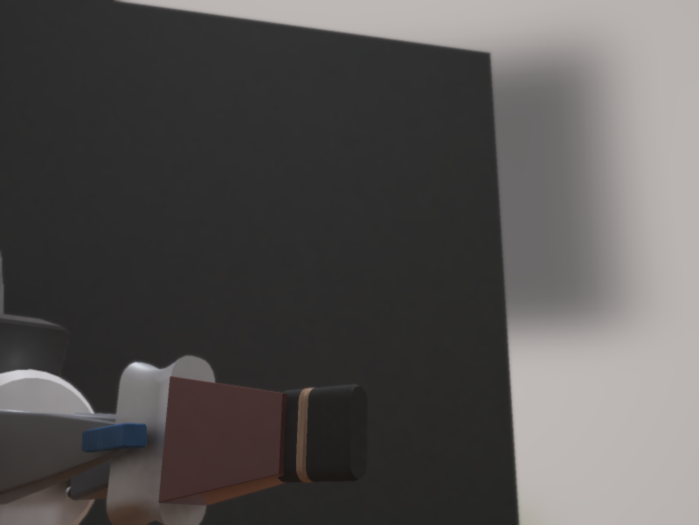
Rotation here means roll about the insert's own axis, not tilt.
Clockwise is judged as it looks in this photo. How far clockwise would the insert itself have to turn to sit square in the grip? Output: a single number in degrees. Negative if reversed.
-4.9
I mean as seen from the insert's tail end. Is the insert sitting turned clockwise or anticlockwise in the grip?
anticlockwise
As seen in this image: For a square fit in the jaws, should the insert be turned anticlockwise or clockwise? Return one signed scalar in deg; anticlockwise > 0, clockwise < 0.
4.9
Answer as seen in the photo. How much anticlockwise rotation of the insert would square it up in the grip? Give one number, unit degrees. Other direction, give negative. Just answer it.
4.9
